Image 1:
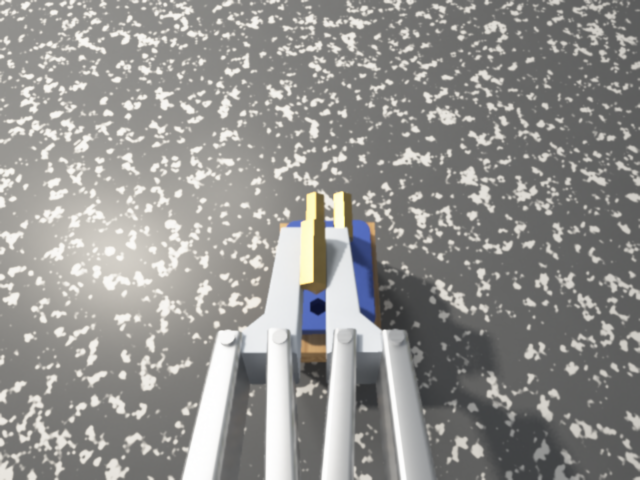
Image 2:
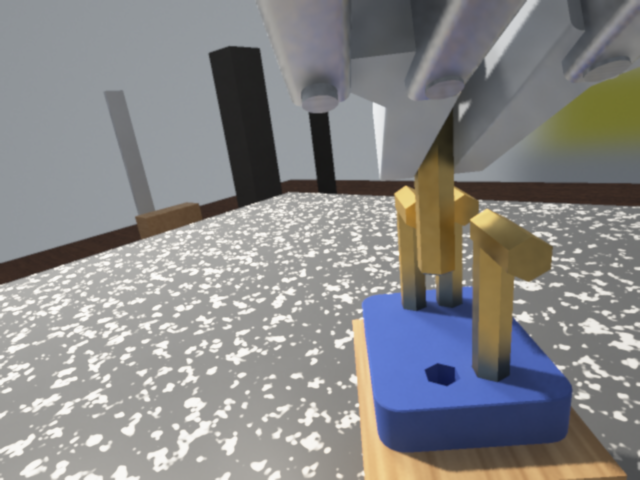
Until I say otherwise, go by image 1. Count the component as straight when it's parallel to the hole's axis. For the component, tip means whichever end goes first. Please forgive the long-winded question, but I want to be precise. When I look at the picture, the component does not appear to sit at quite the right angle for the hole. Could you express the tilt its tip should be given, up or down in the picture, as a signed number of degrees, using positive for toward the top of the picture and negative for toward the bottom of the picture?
+3.0°
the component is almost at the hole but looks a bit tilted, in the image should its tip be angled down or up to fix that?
its tip should be angled up.
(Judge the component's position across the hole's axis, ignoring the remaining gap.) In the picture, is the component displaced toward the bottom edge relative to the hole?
No
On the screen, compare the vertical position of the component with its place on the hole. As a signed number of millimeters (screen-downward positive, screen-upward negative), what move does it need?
+3.5 mm
